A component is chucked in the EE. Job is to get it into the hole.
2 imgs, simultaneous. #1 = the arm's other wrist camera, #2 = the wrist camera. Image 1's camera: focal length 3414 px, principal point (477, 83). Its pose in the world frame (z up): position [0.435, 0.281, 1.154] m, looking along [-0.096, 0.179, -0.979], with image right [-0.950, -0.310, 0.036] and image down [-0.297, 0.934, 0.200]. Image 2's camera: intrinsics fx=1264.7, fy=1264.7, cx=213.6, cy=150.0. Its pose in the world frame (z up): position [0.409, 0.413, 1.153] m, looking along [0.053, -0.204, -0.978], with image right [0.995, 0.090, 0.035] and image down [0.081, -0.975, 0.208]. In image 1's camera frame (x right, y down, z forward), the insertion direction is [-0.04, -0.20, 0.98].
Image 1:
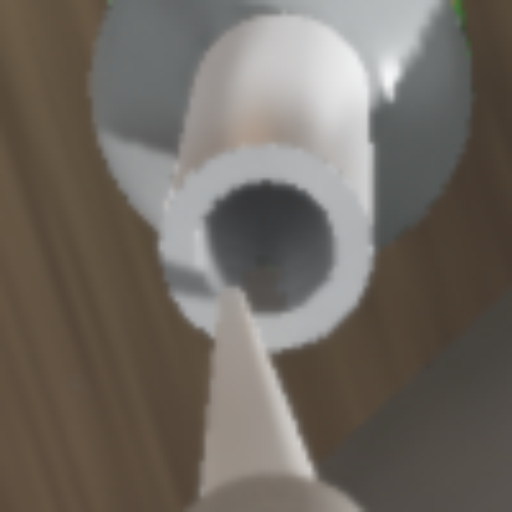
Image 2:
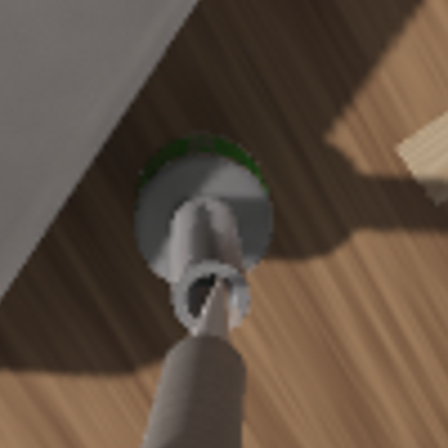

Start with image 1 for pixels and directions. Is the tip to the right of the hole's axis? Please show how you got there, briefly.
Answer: Tip at (231, 298), hole at (266, 248)
Gap along the axis ≈ 1.4 mm
Pushed straight in, it lands at (231, 292)
Its miss has a component of 35.3 px to the left
Scale that way ≈ 14.7 px/mm
Offset = 35.3 / 14.7 = 2.4 mm
Final answer: No
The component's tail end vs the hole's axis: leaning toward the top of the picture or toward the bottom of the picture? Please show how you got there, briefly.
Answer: Tip at (231, 298)
30 mm back along its center line: (253, 455)
If it were straight, that would be at (213, 430)
The difference has a component of 25.7 px toward the bottom of the picture
At about 16.17 px/mm, that's 25.7 / 16.17 = 1.6 mm
Its tail end leans asin(1.6 / 30) = 3° that way, so its tip points toward the top of the picture
Final answer: Down
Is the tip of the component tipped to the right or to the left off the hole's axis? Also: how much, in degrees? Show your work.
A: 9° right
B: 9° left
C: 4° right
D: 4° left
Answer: Tip at (231, 298)
30 mm back along its center line: (253, 455)
If it were straight, that would be at (213, 430)
The difference has a component of 39.5 px to the right
At about 16.89 px/mm, that's 39.5 / 16.89 = 2.3 mm
Its tail end leans asin(2.3 / 30) = 4° that way, so its tip points to the left
Final answer: D
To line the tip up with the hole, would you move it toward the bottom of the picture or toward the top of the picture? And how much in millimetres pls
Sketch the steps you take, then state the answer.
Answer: Tip at (231, 298), hole at (266, 248)
Gap along the axis ≈ 1.4 mm
Pushed straight in, it lands at (231, 292)
Its miss has a component of 44.5 px toward the bottom of the picture
Scale that way ≈ 14.22 px/mm
Offset = 44.5 / 14.22 = 3.1 mm
Final answer: Up, 3.1 mm
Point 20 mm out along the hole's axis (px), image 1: (258, 327)
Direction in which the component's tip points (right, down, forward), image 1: [-0.11, -0.25, 0.96]
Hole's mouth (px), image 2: (211, 298)
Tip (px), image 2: (220, 282)
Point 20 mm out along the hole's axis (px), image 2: (215, 336)
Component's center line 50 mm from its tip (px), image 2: (204, 377)
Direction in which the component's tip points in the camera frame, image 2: [0.05, -0.17, 0.98]
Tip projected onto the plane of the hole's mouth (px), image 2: (220, 280)
